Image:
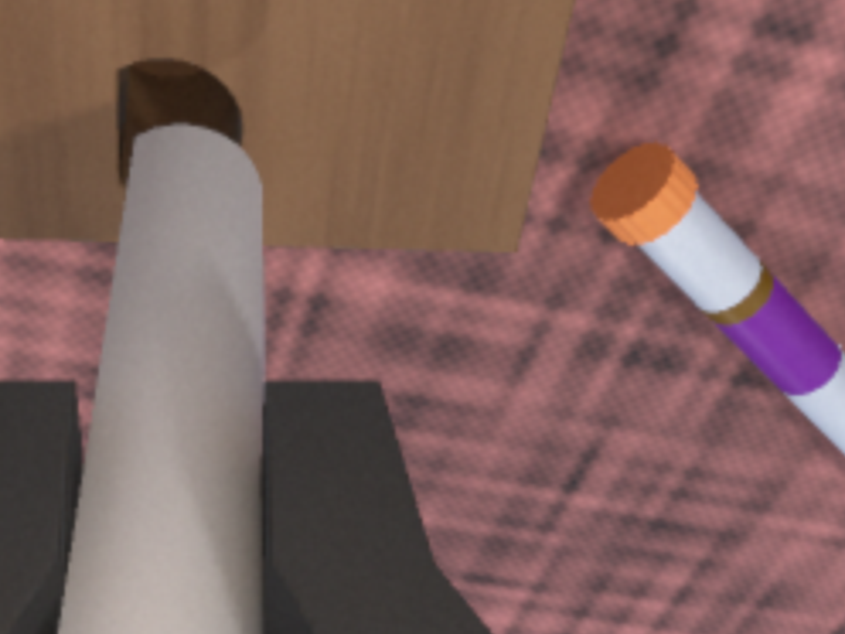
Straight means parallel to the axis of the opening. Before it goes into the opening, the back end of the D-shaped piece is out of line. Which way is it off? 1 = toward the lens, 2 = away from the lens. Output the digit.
1

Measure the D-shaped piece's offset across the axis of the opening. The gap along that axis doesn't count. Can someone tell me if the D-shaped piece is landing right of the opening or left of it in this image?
It's landing right of it.

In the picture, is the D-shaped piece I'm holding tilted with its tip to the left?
No

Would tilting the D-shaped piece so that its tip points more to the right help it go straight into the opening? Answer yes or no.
no

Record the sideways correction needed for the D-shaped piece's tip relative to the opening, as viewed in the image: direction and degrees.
Left, 2°

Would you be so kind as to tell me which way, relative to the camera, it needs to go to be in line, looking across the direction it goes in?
Toward the camera

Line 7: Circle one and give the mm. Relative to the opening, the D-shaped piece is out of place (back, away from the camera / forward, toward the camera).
Back, away from the camera, 1 mm
